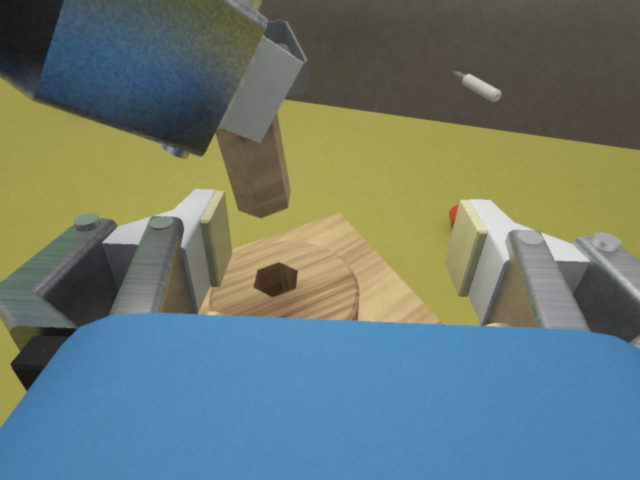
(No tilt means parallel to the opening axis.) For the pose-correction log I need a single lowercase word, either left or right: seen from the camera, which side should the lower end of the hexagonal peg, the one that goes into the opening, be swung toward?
left

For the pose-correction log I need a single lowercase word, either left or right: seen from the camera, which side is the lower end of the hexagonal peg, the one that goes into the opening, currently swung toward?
right

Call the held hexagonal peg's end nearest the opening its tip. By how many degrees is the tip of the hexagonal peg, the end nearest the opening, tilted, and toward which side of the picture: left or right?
4° to the right
